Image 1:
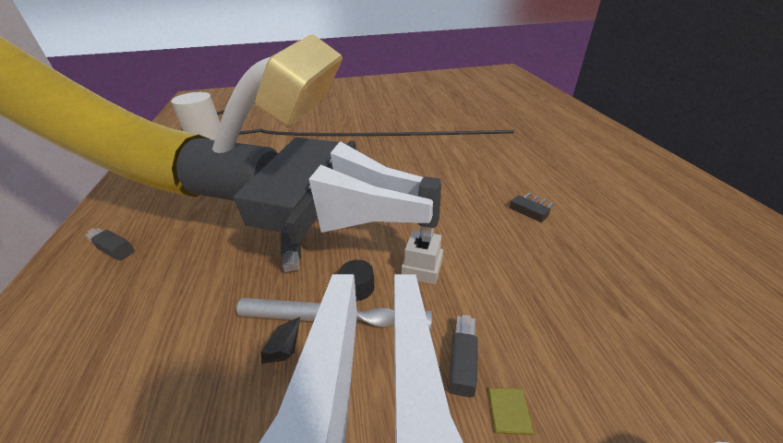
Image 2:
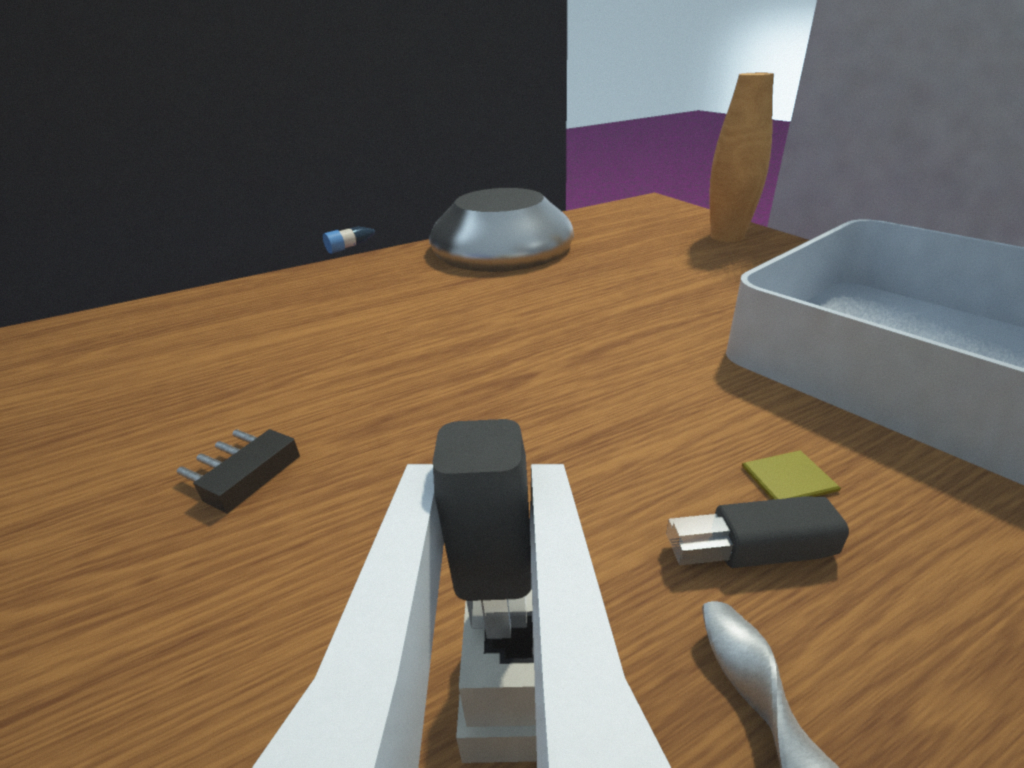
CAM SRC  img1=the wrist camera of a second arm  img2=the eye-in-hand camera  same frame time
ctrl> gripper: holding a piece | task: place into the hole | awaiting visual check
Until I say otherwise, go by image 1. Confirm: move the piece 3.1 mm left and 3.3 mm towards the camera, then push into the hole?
Yes. It's already straight, so go ahead.
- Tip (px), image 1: (428, 237)
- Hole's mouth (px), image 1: (423, 242)
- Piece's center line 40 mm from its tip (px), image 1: (429, 192)
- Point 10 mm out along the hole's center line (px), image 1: (424, 232)
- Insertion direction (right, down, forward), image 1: [0.03, 0.78, 0.62]
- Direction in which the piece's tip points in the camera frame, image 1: [0.03, 0.79, 0.61]
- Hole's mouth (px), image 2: (518, 631)
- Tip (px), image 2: (499, 614)
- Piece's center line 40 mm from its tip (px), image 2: (482, 478)
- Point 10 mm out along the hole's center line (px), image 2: (516, 603)
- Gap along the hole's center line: 2.6 mm
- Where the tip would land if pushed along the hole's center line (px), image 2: (500, 621)
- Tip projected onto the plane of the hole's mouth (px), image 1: (427, 239)
